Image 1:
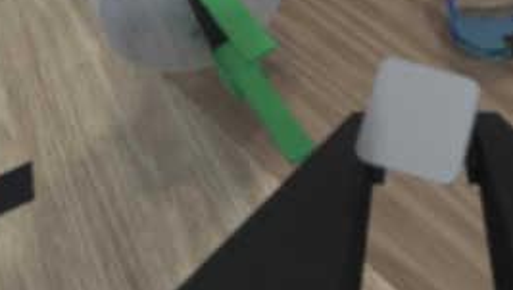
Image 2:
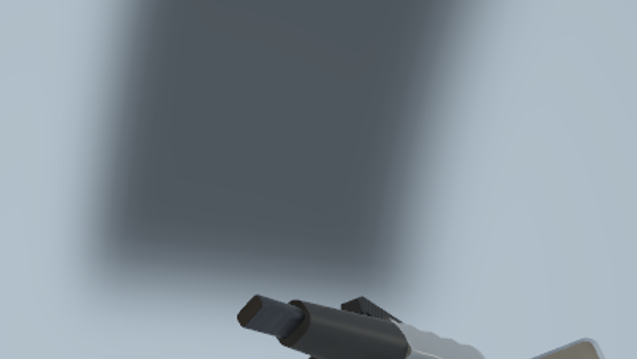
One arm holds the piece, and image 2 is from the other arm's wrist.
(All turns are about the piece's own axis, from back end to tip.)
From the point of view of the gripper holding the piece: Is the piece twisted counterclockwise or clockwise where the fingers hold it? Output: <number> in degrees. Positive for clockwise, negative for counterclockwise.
+16
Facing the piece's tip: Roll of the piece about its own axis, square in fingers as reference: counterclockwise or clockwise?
Counterclockwise
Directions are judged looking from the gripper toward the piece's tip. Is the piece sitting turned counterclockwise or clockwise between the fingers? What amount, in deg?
Clockwise, 16°
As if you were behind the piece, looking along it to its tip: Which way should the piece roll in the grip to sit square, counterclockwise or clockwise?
Counterclockwise
